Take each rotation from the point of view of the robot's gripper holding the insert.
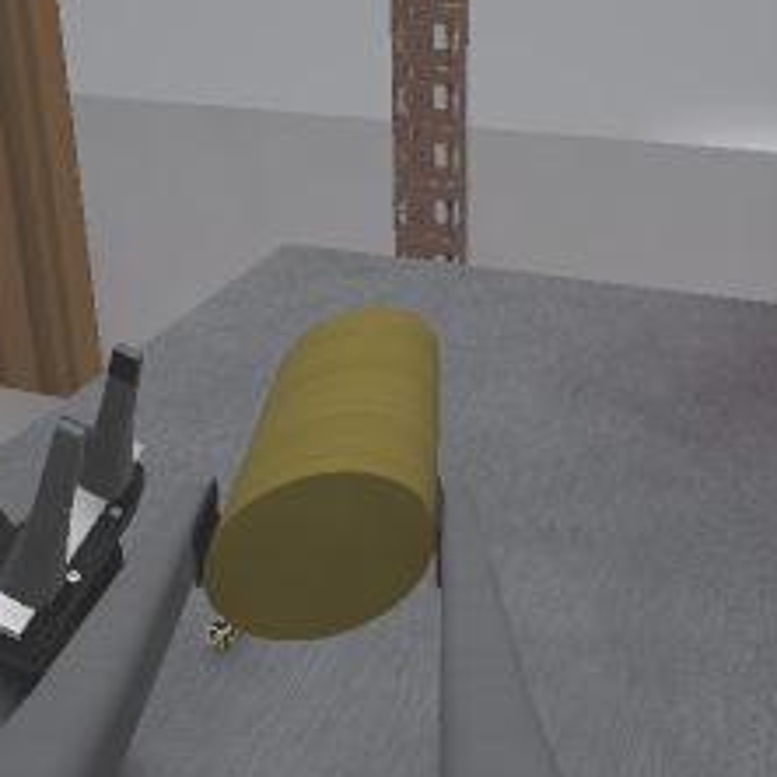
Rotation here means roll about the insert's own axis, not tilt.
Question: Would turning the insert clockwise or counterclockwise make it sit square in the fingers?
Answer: Clockwise
